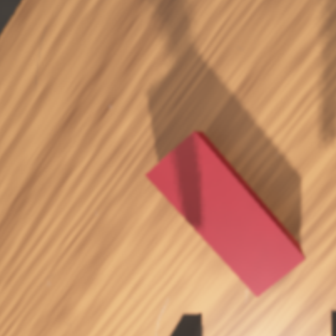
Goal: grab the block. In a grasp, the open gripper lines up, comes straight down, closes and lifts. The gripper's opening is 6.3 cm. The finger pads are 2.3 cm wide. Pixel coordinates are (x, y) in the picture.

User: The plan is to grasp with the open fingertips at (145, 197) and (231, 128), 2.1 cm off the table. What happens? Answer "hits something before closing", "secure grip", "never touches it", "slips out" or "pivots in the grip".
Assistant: secure grip
